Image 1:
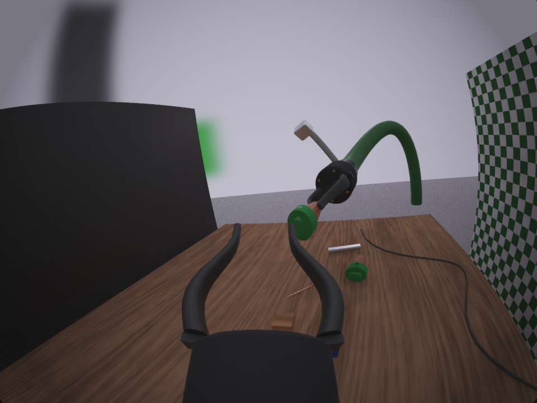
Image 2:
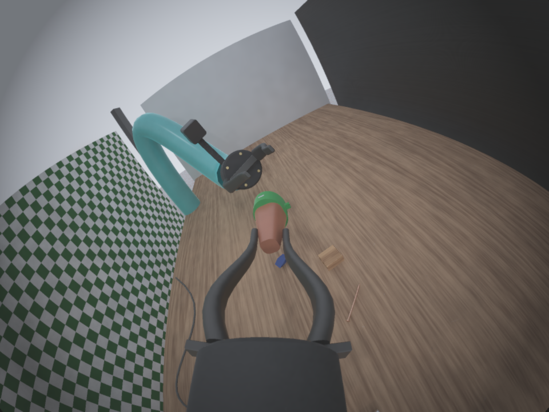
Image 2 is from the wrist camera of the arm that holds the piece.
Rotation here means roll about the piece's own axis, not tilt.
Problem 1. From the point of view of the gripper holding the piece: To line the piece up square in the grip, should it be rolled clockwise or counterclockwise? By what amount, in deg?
27 degrees clockwise
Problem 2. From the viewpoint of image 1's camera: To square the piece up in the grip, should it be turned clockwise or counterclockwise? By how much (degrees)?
27 degrees counterclockwise
